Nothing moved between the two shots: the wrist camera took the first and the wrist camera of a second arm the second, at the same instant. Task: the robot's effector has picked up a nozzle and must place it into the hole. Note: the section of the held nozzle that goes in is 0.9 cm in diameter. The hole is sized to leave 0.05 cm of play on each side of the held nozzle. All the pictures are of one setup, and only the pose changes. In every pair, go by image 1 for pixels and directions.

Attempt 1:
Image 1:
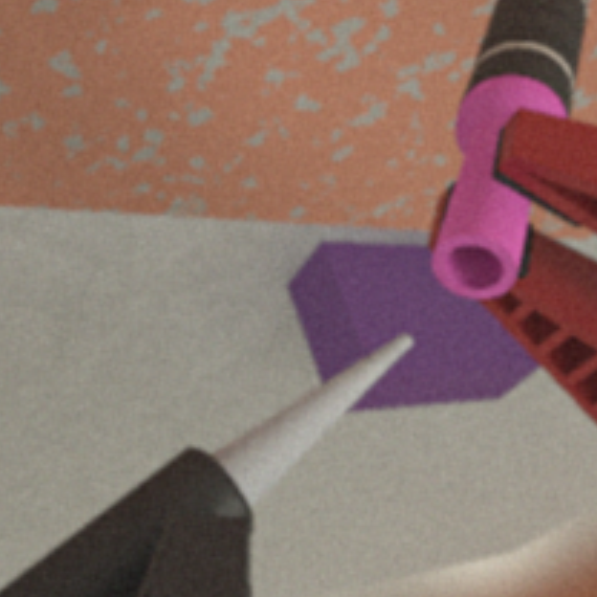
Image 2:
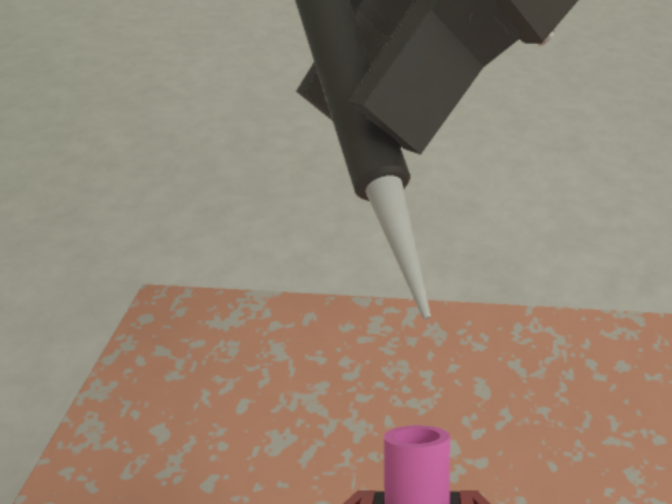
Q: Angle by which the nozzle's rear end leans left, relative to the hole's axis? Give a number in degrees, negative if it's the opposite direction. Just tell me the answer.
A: +30
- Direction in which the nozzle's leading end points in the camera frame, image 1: [0.74, -0.53, 0.41]
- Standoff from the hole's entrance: 24.4 mm

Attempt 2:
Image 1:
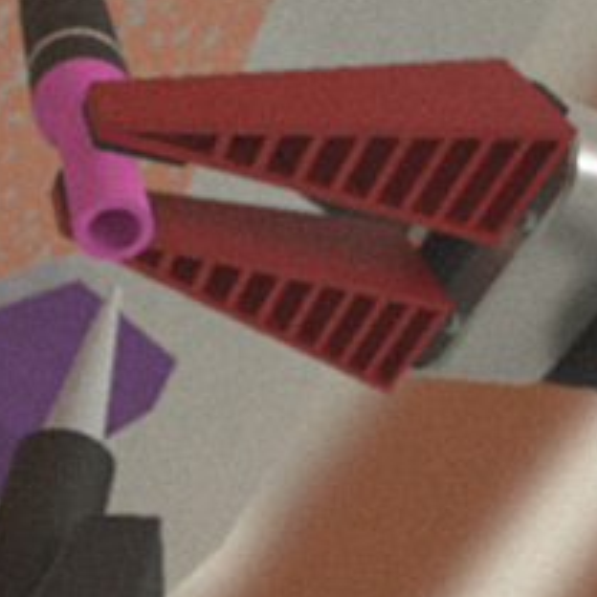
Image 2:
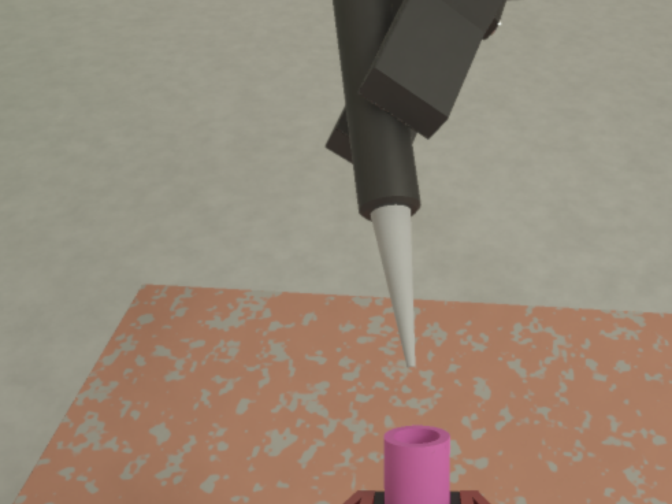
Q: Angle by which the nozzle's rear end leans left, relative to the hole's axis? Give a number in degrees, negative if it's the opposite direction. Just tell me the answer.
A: +19
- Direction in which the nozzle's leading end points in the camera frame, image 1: [0.04, -0.67, 0.74]
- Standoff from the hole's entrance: 14.7 mm

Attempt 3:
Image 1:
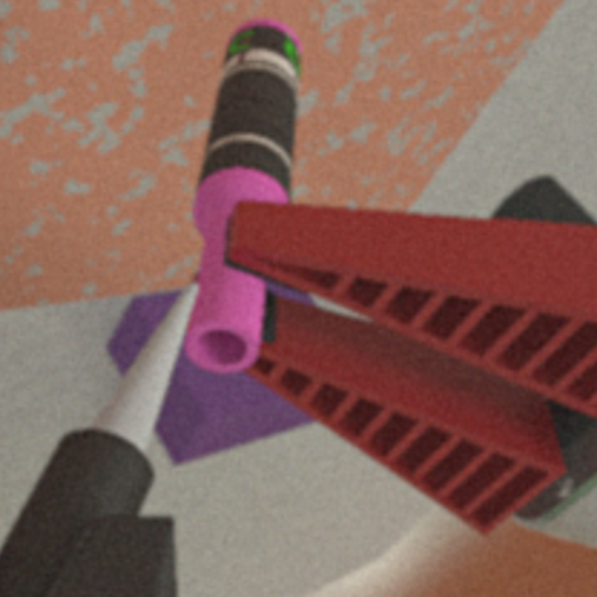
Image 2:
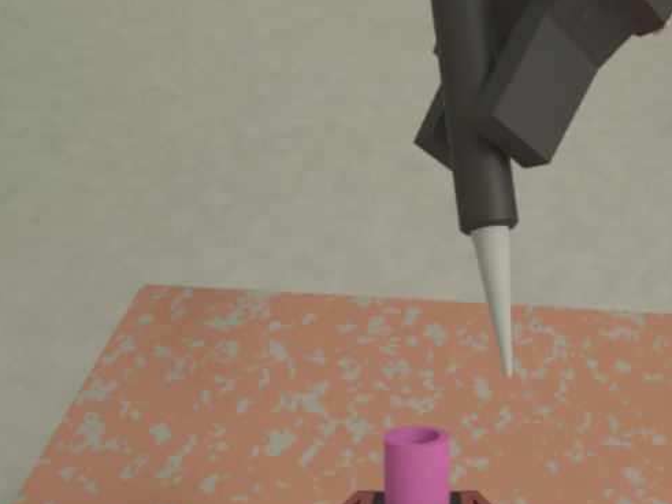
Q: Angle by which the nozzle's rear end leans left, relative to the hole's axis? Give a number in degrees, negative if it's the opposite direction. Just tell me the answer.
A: +12
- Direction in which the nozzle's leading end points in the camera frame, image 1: [0.25, -0.67, 0.70]
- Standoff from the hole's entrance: 10.0 mm

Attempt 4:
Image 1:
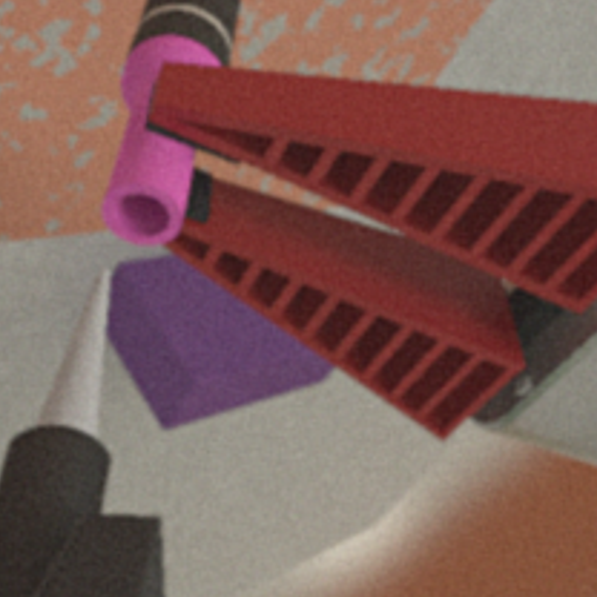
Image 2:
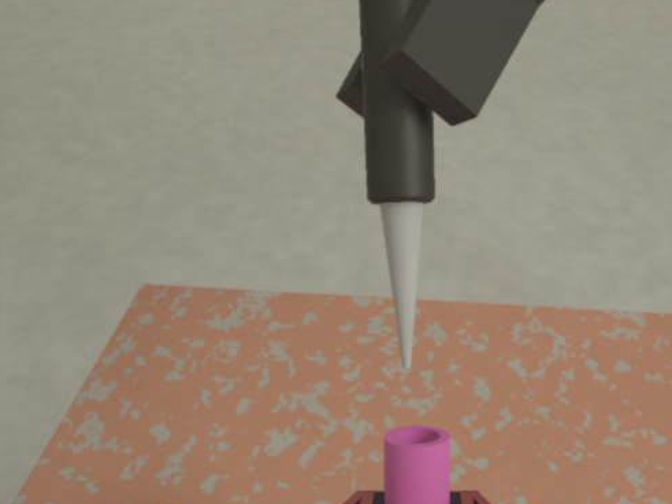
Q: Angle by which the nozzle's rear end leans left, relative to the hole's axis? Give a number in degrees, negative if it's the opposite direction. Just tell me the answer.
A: -1
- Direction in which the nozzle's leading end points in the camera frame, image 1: [0.02, -0.71, 0.70]
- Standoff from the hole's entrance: 14.2 mm
